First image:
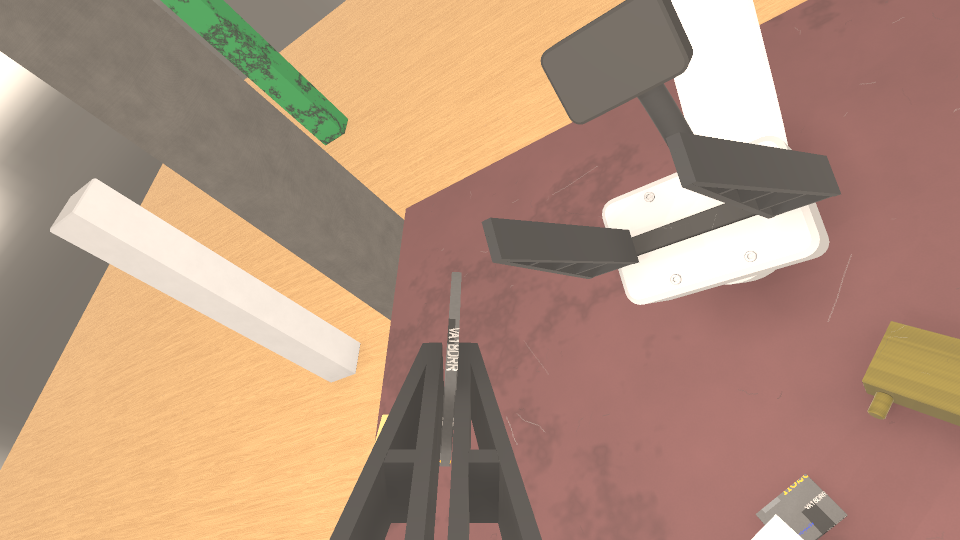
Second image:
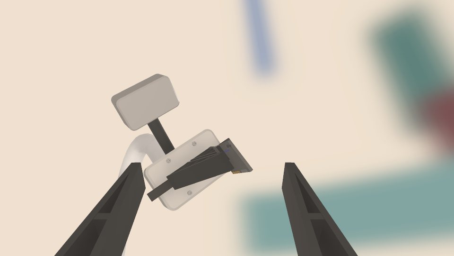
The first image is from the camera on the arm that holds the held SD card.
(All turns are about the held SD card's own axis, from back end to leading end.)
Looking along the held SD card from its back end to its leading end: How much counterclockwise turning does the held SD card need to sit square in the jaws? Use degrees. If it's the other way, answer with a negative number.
4.4
